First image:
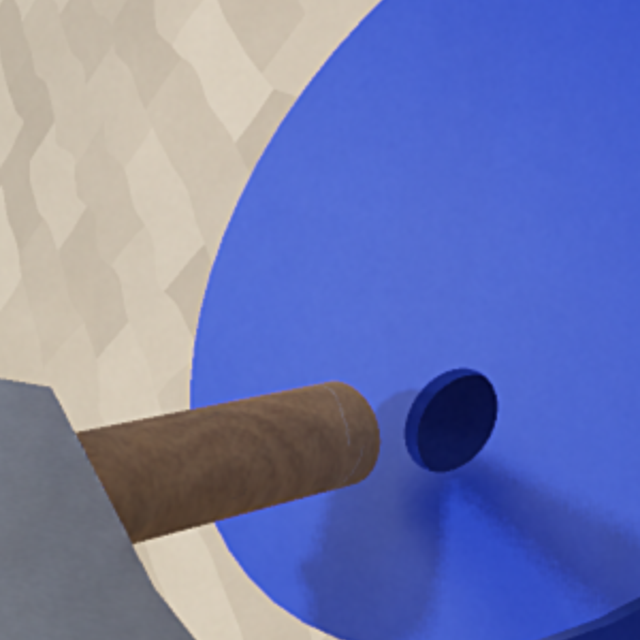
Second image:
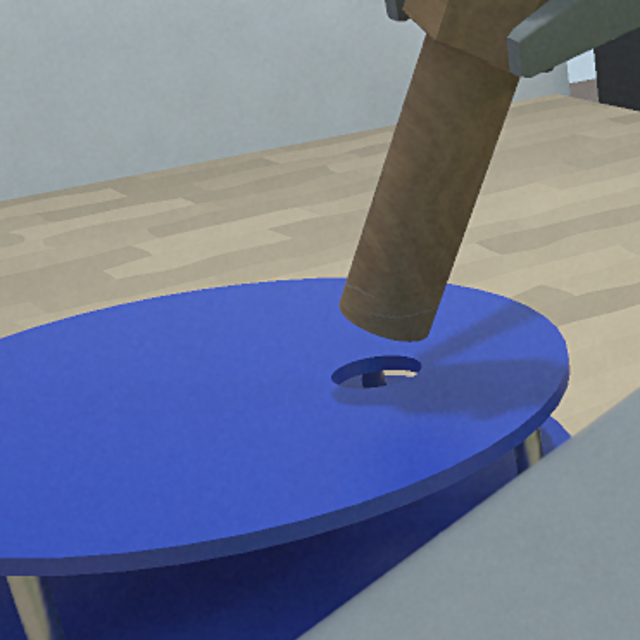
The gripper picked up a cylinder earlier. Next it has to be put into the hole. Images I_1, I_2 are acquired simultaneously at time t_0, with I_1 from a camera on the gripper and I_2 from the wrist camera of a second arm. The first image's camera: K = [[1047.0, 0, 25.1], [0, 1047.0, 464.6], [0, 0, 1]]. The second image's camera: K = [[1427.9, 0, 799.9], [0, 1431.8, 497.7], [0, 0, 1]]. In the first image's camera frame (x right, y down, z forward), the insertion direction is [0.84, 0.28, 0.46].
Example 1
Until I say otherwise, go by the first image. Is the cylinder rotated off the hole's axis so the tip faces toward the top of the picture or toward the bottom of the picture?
up
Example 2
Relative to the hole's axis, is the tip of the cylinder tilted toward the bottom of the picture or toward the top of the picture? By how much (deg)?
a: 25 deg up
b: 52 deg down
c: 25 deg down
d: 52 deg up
a
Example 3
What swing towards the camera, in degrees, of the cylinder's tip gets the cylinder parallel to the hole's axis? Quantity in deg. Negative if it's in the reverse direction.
+10
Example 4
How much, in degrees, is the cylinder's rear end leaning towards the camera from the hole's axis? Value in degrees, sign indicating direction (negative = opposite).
+10
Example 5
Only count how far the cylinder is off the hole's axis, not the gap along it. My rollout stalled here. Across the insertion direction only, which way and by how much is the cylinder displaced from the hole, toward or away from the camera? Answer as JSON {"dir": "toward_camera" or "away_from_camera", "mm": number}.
{"dir": "away_from_camera", "mm": 5.8}
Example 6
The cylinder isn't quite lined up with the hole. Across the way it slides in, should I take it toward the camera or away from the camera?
toward
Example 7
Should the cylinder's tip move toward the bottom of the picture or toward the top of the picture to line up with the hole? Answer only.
up
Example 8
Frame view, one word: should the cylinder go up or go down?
up
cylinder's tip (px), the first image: [338, 433]
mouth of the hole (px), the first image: [449, 420]
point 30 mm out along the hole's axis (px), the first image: [302, 353]
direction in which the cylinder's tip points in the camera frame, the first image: [0.86, -0.18, 0.48]
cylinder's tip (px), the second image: [384, 318]
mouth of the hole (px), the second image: [376, 371]
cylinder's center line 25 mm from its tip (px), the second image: [429, 187]
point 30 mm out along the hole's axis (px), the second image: [346, 209]
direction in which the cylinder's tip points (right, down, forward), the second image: [-0.41, 0.82, 0.40]
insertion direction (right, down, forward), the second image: [0.04, 0.89, 0.45]
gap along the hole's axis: 12.9 mm
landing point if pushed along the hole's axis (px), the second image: [396, 387]
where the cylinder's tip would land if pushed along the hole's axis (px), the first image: [397, 458]
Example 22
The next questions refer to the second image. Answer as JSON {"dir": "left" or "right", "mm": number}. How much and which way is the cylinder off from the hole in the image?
{"dir": "right", "mm": 2.9}
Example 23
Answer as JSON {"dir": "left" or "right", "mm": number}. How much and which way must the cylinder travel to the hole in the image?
{"dir": "left", "mm": 2.9}
